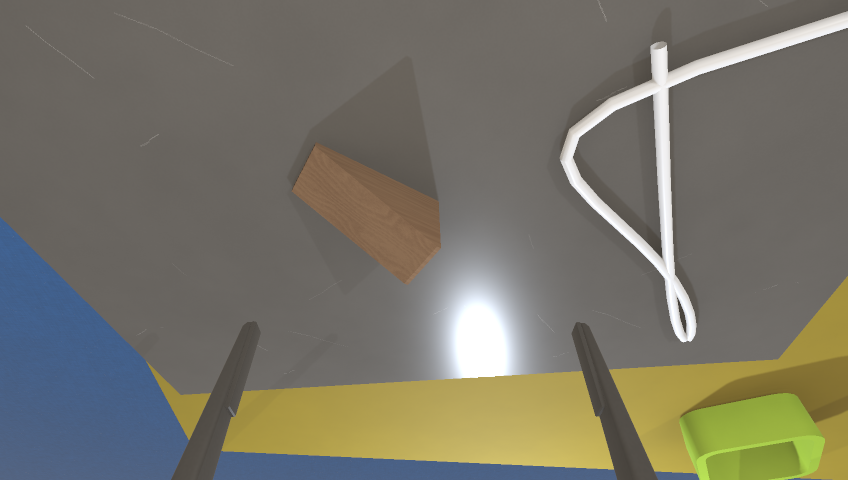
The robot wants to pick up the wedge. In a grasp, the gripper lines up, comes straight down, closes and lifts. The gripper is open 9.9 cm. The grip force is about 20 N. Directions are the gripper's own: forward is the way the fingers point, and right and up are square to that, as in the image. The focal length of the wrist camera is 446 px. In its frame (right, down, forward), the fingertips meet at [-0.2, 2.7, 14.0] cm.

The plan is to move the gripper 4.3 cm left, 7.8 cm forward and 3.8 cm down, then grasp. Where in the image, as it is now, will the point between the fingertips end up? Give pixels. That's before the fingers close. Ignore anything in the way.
[332, 241]

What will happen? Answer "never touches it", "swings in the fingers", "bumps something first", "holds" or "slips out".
slips out

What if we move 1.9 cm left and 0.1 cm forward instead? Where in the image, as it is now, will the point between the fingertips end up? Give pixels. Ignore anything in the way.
[355, 323]

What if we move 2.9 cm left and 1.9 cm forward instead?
[333, 280]

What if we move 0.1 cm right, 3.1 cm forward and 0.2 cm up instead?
[420, 251]

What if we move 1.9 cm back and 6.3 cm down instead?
[416, 464]

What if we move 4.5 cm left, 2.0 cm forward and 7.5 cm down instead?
[319, 384]

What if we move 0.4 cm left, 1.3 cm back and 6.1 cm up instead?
[396, 202]

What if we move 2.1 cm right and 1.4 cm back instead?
[487, 368]

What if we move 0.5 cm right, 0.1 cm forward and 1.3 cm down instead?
[430, 349]
